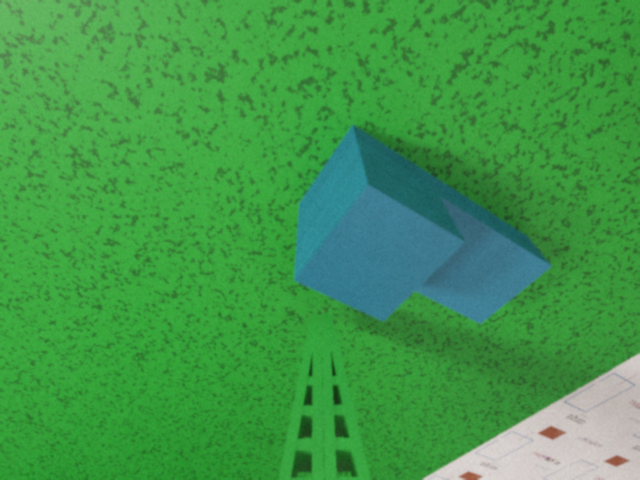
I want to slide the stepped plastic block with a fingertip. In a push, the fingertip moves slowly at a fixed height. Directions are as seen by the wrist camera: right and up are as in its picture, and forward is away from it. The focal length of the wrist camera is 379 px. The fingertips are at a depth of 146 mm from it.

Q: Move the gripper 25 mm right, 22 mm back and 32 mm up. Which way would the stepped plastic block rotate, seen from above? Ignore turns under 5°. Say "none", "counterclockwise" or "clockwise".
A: none

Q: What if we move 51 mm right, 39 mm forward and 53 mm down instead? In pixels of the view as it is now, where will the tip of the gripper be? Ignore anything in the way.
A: (425, 416)
